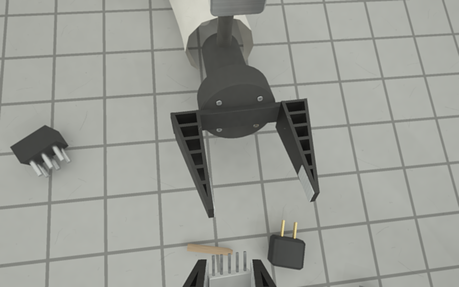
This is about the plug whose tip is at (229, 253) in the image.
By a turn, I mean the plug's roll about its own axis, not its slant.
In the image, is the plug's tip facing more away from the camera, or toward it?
toward

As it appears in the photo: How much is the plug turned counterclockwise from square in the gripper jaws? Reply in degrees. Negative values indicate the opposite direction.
17.5
